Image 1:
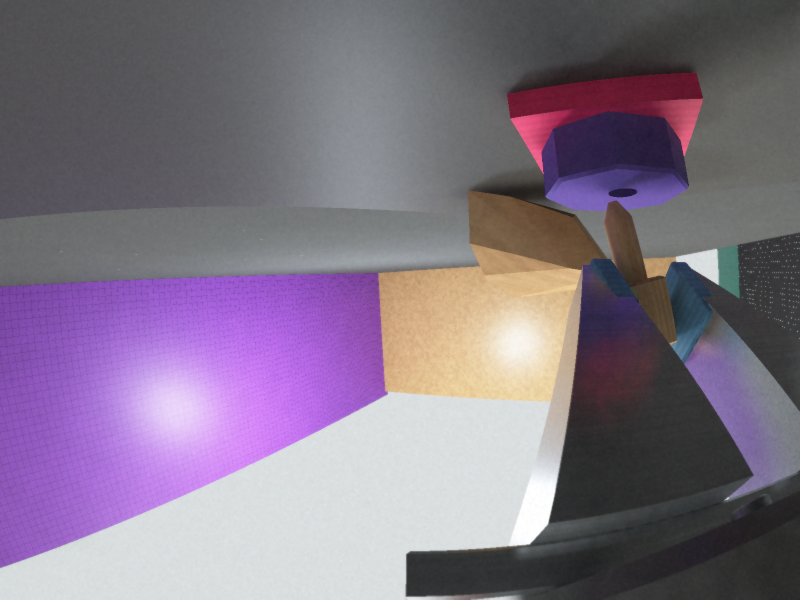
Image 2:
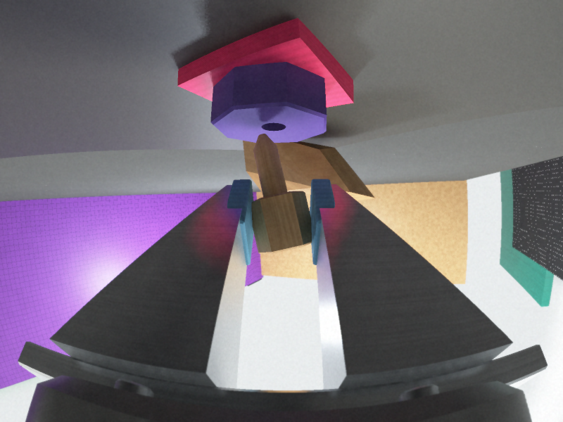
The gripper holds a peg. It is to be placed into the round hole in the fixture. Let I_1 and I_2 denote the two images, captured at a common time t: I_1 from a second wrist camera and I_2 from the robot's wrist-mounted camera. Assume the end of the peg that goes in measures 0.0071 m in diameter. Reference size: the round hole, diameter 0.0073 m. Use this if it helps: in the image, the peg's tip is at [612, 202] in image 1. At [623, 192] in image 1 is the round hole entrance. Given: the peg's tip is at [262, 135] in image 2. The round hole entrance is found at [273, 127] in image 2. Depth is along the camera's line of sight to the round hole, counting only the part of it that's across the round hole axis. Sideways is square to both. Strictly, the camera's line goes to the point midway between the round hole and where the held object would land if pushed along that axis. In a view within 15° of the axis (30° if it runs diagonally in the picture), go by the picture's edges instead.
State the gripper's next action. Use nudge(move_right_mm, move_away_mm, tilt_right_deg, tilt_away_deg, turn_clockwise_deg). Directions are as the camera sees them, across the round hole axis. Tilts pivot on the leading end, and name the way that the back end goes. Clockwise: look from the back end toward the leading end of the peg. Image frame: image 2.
nudge(3.4, -0.1, -13, 1, 0)
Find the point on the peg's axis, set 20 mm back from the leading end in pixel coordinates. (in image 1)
[634, 287]
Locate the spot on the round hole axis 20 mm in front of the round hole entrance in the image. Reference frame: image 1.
[630, 278]
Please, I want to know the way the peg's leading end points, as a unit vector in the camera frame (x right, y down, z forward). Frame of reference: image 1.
[-0.22, -0.97, 0.05]
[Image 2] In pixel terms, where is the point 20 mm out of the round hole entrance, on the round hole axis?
[273, 193]
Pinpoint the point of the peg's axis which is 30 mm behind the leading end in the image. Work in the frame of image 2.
[284, 235]
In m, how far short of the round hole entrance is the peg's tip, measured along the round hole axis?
0.0025 m
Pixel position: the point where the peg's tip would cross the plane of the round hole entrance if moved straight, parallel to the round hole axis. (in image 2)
[262, 127]
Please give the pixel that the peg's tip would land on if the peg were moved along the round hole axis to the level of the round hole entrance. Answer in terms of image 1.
[611, 191]
